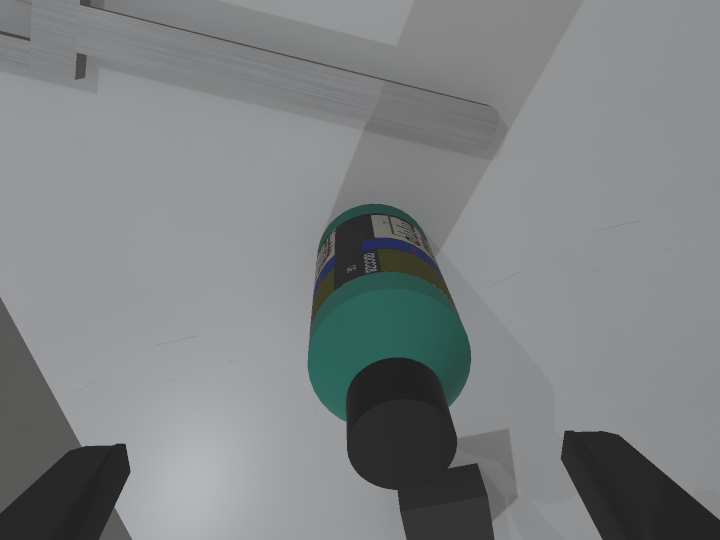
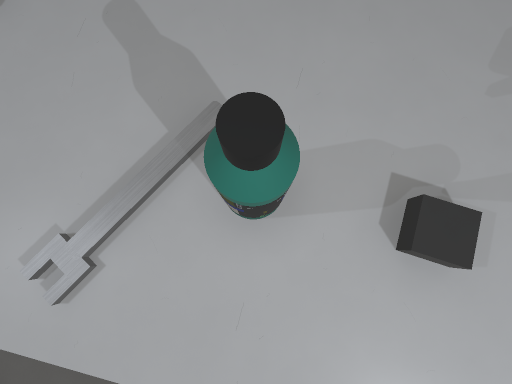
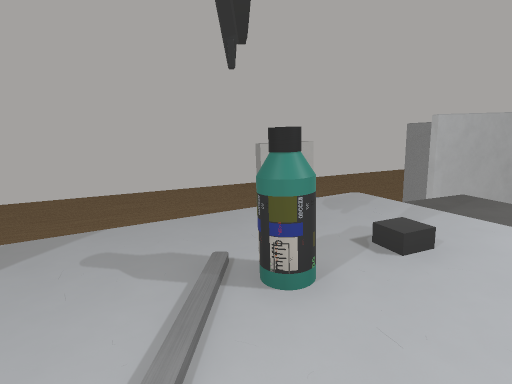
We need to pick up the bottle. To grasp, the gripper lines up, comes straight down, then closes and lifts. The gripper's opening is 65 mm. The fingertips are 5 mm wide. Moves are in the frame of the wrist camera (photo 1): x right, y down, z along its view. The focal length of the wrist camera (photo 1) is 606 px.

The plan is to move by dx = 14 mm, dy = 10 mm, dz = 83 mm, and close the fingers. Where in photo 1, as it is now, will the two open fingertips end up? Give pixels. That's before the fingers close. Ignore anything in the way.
(287, 400) and (512, 394)

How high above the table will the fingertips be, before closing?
113 mm

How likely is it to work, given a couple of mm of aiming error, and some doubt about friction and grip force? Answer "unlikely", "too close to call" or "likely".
likely

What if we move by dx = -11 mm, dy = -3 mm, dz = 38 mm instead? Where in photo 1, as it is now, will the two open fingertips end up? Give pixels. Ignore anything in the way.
(143, 386) and (450, 378)
